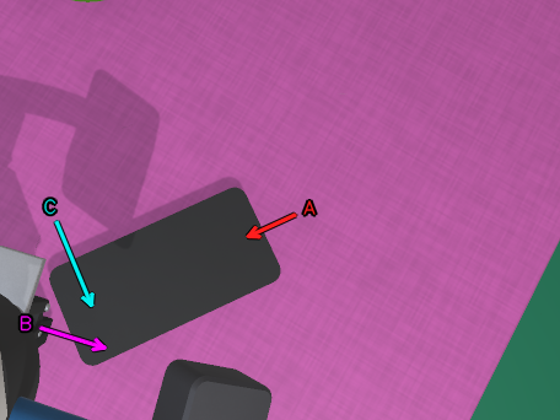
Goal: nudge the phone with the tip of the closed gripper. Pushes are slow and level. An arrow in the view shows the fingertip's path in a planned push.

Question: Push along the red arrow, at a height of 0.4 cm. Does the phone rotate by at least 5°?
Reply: No
